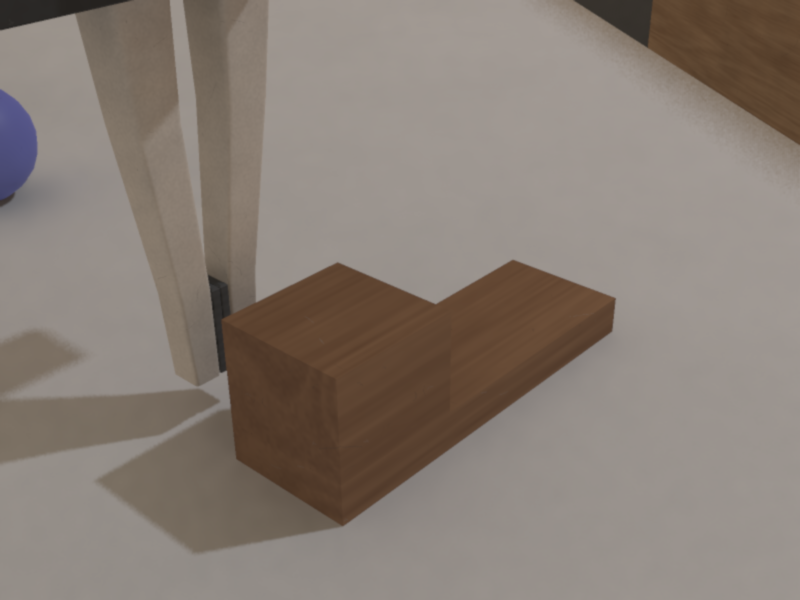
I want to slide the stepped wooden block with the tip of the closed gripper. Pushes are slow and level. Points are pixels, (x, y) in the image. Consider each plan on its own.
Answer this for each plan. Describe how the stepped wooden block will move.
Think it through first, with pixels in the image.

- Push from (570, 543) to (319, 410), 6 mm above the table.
Center of mass: (397, 370)
Looking along the push, its line passes 17 mm left of the center of mass.
Pushing on the left turns it clockwise.
Answer: It slides, and turns clockwise by about 20° (seen from above).

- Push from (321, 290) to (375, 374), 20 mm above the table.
Center of mass: (397, 370)
Looking along the push, its line passes 8 mm right of the center of mass.
Pushing on the right turns it counterclockwise.
Answer: It slides, and turns counterclockwise by about 20° (seen from above).

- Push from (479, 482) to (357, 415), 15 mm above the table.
Center of mass: (397, 370)
Looking along the push, its line passes 21 mm left of the center of mass.
Pushing on the left turns it clockwise.
Answer: It slides, and turns clockwise by about 10° (seen from above).

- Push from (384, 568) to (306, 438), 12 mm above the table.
Center of mass: (397, 370)
Looking along the push, its line passes 30 mm left of the center of mass.
Pushing on the left turns it clockwise.
Answer: It slides, and turns clockwise by about 20° (seen from above).

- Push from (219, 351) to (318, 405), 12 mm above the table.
Center of mass: (397, 370)
Looking along the push, its line passes 22 mm right of the center of mass.
Pushing on the right turns it counterclockwise.
Answer: It slides, and turns counterclockwise by about 10° (seen from above).

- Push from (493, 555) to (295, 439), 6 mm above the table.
Center of mass: (397, 370)
Looking along the push, its line passes 30 mm left of the center of mass.
Pushing on the left turns it clockwise.
Answer: It slides, and turns clockwise by about 25° (seen from above).
